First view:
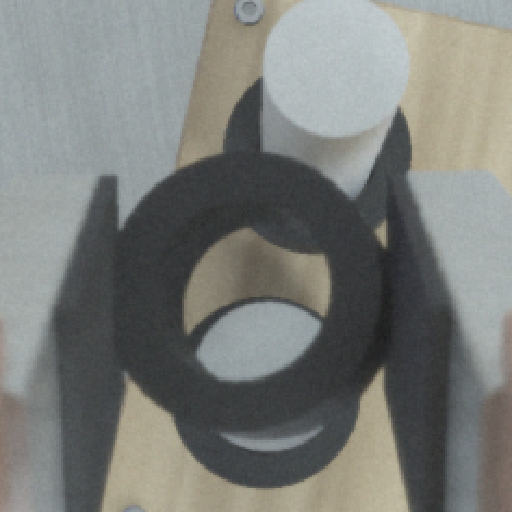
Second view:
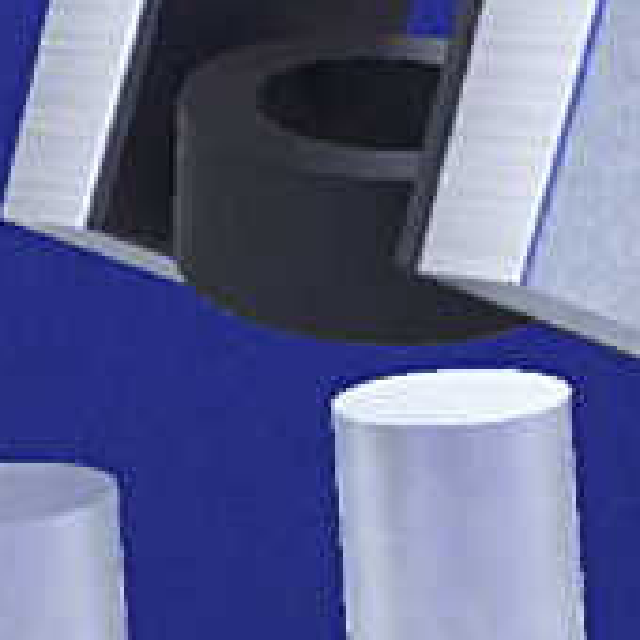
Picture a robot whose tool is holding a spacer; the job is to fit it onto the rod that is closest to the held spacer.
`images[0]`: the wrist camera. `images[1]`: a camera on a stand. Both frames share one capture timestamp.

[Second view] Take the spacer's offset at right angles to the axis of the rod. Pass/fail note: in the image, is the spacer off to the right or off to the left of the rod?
Off to the left
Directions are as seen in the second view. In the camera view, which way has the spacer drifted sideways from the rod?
To the left
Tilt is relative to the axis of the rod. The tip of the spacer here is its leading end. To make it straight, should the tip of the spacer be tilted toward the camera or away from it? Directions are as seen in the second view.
The tip should be tilted 12° toward the camera.
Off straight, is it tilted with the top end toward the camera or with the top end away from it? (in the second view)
Top toward
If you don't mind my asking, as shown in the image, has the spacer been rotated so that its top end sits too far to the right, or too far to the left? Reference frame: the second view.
Its top end sits 6° too far to the right.
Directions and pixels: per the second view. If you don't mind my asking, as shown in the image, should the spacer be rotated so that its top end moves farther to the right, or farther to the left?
Its top end should move 6° farther to the left.
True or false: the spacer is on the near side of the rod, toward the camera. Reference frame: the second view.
True
